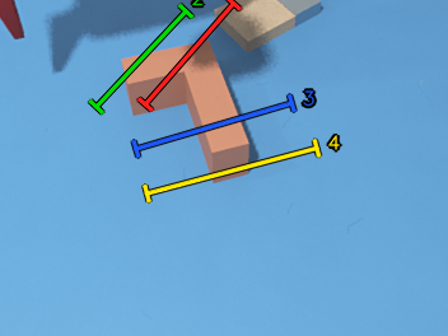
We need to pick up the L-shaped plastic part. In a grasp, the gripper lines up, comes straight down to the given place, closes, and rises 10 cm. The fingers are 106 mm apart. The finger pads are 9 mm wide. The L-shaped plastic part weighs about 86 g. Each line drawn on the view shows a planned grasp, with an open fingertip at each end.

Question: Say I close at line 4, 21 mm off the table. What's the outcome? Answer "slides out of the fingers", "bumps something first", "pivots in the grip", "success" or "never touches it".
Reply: never touches it
